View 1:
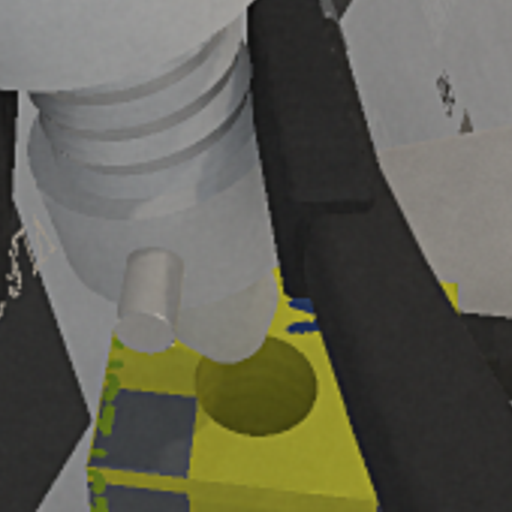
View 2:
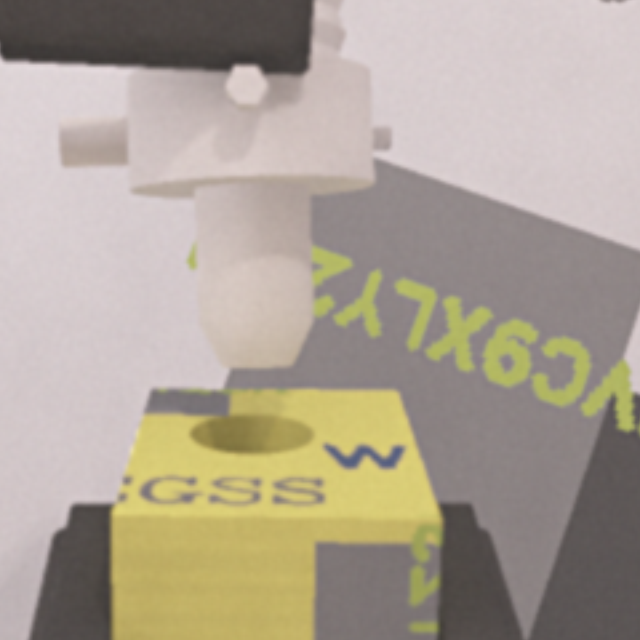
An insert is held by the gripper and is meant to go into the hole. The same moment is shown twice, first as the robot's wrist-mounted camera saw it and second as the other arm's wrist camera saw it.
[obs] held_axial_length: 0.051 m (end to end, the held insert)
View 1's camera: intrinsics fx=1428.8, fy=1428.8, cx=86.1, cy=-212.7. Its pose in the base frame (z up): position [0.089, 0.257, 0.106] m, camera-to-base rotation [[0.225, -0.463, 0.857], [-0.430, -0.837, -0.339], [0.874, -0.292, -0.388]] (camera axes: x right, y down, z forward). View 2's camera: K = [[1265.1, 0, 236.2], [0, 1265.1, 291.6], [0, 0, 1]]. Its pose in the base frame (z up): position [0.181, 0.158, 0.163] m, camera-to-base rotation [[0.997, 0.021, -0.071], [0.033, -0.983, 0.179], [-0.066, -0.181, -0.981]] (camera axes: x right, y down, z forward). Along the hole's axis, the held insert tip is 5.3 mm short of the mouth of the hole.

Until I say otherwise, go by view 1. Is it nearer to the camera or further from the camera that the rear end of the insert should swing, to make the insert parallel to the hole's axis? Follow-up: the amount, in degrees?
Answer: 1 degree further
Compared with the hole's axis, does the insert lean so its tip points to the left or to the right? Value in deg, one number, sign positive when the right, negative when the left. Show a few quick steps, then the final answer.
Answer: Tip at [232, 333]
30 mm back along its center line: [136, 64]
If it were straight, that would be at [227, 51]
The difference has a component of 91.1 px to the left
At about 13.25 px/mm, that's 91.1 / 13.25 = 6.9 mm
Its rear end leans asin(6.9 / 30) = 13° that way, so its tip points to the right
Final answer: 13
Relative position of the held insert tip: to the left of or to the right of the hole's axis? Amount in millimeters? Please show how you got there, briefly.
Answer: Tip at [232, 333], hole at [255, 383]
Gap along the axis ≈ 5.3 mm
Pushed straight in, it lands at [232, 376]
Its miss has a component of 22.7 px to the left
Scale that way ≈ 11.62 px/mm
Offset = 22.7 / 11.62 = 2.0 mm
Final answer: 2.0 mm left
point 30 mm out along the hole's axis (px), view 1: [254, 112]
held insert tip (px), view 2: [257, 366]
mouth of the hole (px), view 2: [252, 433]
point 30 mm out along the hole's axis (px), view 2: [254, 73]
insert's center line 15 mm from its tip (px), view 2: [252, 190]
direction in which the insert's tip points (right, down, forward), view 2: [0.03, 1.00, -0.01]
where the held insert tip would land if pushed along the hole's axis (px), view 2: [257, 426]
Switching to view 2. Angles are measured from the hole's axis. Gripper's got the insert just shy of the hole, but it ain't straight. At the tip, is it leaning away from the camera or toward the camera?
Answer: Toward
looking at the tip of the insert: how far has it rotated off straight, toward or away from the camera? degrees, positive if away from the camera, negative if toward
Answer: -13°
